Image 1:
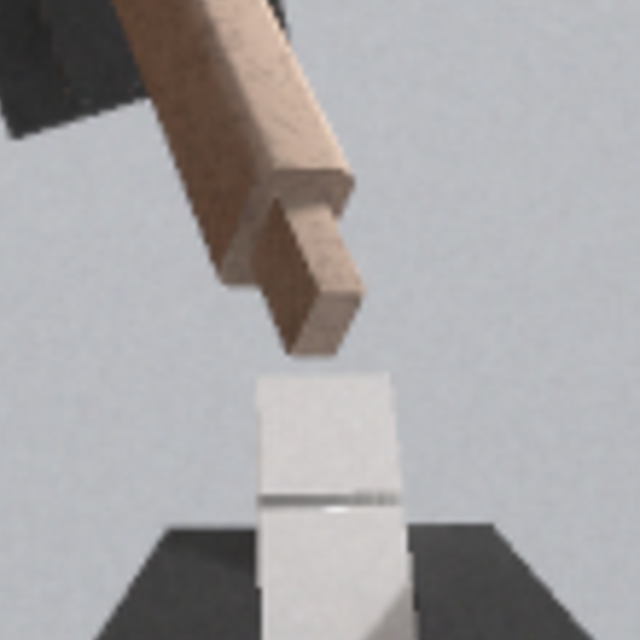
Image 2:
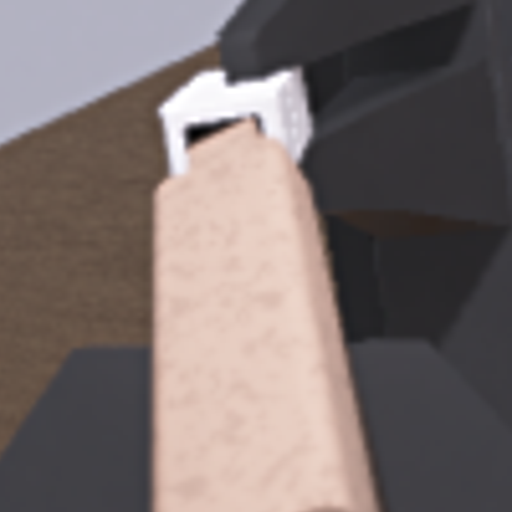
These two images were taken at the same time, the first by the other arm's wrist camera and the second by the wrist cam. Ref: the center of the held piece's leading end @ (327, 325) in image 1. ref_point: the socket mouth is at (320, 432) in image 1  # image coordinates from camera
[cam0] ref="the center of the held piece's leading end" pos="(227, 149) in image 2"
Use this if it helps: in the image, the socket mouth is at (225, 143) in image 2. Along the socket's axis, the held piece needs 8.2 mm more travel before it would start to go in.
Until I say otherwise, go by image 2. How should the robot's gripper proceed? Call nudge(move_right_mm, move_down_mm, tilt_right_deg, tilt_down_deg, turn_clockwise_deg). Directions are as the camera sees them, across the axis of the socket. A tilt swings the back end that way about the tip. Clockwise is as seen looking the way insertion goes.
nudge(-1.2, 0.9, -10, -14, 17)
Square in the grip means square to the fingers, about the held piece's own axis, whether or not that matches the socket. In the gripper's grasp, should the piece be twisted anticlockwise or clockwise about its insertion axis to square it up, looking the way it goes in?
Clockwise
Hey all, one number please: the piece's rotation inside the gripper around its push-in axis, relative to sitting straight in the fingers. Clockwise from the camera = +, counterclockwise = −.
-28°
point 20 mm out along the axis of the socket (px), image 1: (308, 228)
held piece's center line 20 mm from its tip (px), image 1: (239, 123)
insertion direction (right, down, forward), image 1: [0.00, 0.47, -0.88]
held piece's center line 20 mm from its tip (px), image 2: (239, 266)
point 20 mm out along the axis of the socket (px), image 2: (191, 188)
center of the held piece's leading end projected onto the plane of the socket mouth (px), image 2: (239, 133)
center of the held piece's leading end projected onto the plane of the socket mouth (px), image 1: (333, 416)
